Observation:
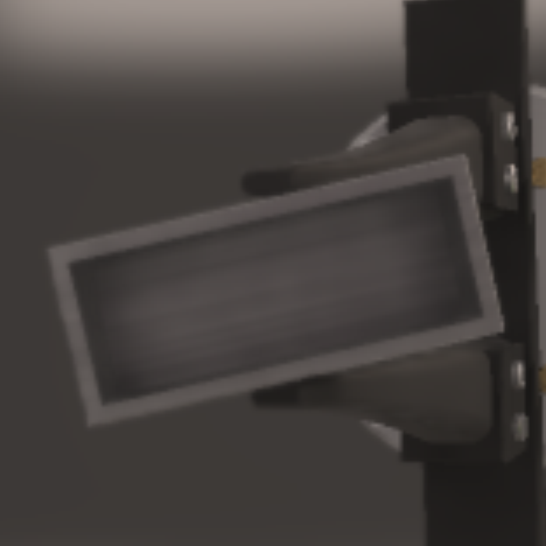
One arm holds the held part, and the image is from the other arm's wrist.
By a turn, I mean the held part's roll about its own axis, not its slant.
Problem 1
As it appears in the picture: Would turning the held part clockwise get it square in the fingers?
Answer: yes
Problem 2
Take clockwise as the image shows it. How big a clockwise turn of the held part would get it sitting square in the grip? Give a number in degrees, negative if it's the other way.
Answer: 10.4
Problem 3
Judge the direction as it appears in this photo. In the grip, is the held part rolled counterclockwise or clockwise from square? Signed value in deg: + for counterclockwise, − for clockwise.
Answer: 10.4
